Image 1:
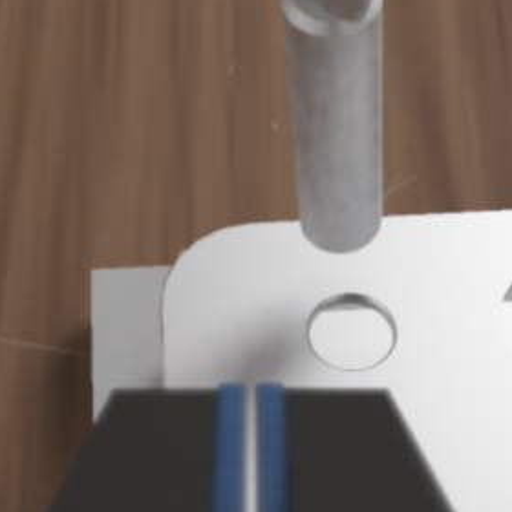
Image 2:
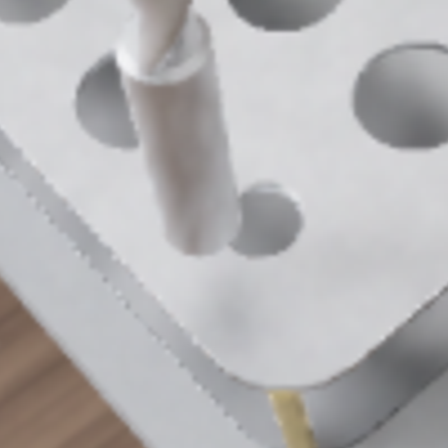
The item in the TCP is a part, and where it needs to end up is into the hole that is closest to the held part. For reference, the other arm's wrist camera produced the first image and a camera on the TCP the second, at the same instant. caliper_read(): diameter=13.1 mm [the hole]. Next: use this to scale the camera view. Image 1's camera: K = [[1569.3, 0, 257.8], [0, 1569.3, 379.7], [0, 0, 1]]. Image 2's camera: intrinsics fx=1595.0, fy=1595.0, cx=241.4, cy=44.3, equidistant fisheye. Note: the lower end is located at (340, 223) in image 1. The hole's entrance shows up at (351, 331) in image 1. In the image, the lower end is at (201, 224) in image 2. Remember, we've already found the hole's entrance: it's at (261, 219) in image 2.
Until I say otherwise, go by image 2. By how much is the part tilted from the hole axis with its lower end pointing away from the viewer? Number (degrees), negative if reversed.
3
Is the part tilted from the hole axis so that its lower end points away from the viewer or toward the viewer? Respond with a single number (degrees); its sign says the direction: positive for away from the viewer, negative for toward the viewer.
3
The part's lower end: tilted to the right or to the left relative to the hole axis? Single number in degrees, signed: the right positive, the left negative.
-3
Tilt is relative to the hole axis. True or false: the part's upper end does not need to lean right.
true
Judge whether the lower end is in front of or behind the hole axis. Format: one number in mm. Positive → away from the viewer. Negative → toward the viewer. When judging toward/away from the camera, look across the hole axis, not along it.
-5.7
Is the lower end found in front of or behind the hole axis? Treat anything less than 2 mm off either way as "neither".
in front
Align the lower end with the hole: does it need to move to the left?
no
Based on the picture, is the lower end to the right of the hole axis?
no
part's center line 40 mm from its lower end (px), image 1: (334, 53)
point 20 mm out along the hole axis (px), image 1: (360, 259)
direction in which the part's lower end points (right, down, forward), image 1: [0.07, 0.46, 0.89]
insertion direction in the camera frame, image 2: [0.15, 0.58, 0.80]
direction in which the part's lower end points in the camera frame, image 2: [0.07, 0.55, 0.83]
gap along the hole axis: 13.8 mm
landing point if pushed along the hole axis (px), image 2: (216, 265)
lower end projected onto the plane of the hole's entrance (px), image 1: (336, 273)
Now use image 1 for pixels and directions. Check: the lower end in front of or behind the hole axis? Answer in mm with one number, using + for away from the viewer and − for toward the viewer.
10.3
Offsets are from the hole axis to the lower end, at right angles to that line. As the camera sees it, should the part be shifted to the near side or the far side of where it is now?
the near side
